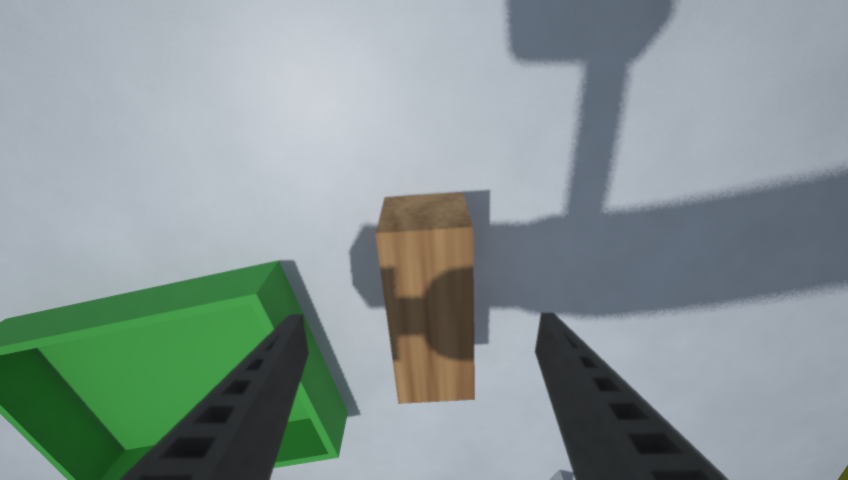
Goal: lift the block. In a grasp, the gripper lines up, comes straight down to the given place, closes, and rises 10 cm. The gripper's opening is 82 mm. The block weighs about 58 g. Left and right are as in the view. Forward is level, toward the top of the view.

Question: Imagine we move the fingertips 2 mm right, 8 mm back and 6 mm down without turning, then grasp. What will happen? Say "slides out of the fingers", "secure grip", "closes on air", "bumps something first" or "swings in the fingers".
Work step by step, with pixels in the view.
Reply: Open fingertips: (319, 341) and (536, 340)
Their height above the table: 41 mm
Way in: clear.
Between the pads: nothing. They close 4 mm short of it.
Answer: closes on air
